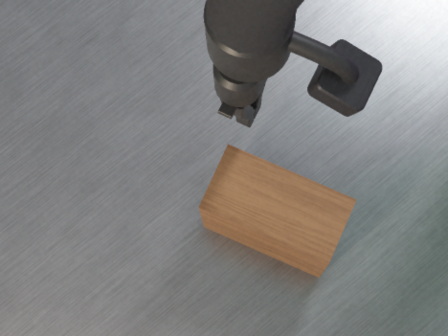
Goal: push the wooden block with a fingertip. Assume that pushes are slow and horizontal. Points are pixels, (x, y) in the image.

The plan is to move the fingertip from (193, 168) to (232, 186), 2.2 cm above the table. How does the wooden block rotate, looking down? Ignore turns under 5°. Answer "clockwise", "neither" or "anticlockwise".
neither
